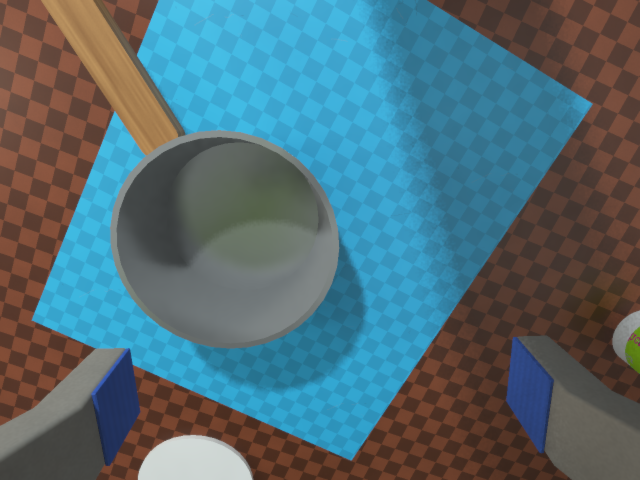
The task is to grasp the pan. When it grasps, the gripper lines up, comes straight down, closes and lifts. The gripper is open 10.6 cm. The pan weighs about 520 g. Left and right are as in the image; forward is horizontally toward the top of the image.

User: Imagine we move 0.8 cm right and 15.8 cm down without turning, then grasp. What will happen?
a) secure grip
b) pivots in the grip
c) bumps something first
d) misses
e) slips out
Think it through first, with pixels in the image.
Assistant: Open fingertips: [246, 231] and [417, 226]
Their height above the table: 3.9 cm
Way in: clear.
The fingers overlap it by 2.8 cm from their tips.
Width at the pads: 0.7 cm
Once gripped, the pads press on it about 10° from head-on.
Weight: about 520 g
Center of mass: [232, 220], 6.2 cm horizontally from the middle of where it's gripped
The pads can hold that.
Answer: a

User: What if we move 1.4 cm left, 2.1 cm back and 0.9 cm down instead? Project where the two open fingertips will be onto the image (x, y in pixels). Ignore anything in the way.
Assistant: [111, 421] and [446, 411]

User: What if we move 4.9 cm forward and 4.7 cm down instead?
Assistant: [170, 180] and [470, 172]

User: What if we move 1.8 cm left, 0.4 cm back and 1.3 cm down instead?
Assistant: [95, 368] and [432, 358]

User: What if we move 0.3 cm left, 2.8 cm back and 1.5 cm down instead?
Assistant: [152, 426] and [470, 416]
